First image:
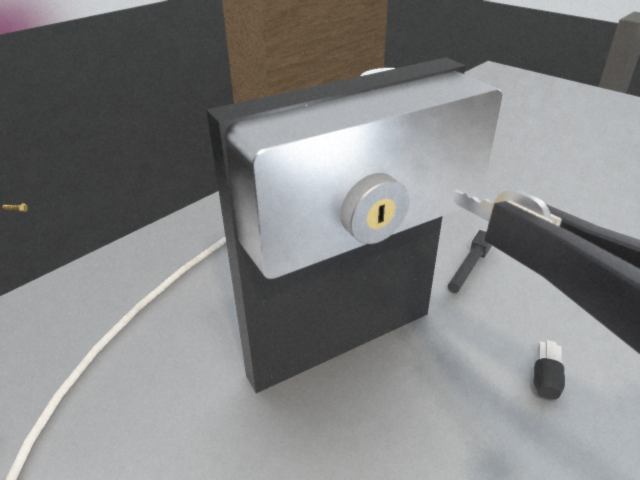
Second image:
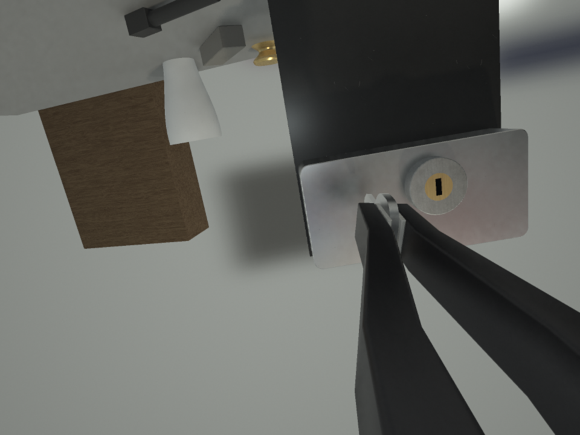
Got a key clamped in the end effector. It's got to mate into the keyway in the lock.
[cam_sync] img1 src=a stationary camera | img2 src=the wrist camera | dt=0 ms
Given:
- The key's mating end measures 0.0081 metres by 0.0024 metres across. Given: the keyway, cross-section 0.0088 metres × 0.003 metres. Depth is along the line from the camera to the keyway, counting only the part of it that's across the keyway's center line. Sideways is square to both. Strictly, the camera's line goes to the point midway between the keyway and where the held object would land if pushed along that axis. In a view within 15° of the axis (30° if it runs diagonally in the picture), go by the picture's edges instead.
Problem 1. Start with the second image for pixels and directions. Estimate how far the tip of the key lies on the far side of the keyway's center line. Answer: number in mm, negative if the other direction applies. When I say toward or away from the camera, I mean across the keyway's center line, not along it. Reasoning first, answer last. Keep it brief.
The second image: leading end at [366, 199], keyway at [438, 186]
The first image: leading end at [454, 192], keyway at [381, 214]
Let g be the gap along the axis, d the offset away from the second image's camera, and s the offset downward in the second image
s ≈ 23.3 mm
In the second image it looks -27.8 mm out along the axis: 0.43 g + 0.9 d - 0.13 s = -27.8
In the first image it looks 18.3 mm out along the axis: 0.75 g - 0.65 d - 0.1 s = 18.3
Solving: g = 2.6 mm, d = -28.8 mm
So: -28.8
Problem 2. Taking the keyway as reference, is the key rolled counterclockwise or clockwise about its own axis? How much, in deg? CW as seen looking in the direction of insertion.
clockwise, 11 deg
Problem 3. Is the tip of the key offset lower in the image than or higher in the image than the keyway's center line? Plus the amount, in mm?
lower, 23.3 mm
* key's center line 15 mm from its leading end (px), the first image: [480, 205]
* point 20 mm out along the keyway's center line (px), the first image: [411, 239]
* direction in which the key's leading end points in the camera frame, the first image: [-0.52, -0.42, 0.75]
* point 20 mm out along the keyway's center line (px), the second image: [457, 194]
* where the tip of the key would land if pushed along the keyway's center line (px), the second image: [365, 198]
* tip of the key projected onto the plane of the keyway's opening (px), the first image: [450, 190]
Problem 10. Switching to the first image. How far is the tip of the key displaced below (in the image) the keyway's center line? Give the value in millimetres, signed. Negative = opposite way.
-25.4
